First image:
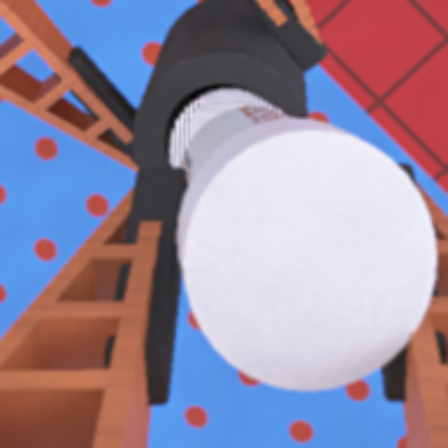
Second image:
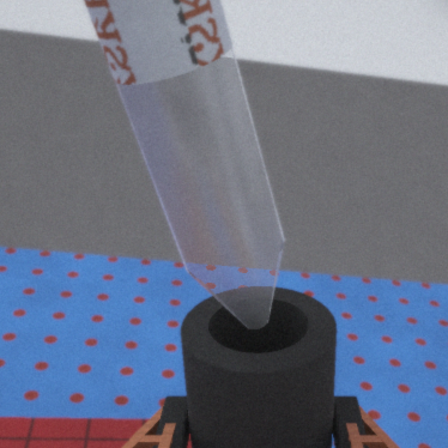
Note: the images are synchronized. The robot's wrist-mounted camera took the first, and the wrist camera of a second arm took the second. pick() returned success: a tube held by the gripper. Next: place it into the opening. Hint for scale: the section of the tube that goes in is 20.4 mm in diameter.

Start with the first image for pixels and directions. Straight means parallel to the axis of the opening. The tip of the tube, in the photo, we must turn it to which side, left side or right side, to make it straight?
right
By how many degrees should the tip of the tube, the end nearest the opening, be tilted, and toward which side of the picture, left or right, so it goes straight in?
5° to the right
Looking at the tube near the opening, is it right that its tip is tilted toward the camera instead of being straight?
No
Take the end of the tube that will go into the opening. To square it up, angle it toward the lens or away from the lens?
Toward the lens
